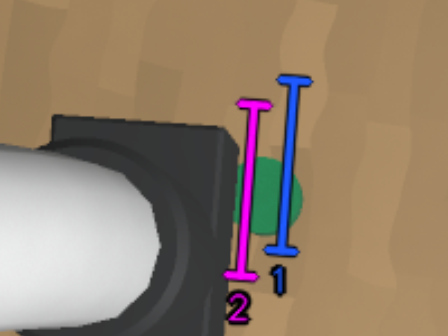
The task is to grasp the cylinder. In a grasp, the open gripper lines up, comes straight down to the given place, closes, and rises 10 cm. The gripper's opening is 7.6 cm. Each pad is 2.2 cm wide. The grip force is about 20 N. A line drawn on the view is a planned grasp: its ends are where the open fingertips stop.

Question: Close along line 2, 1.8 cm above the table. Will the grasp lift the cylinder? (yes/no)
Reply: yes
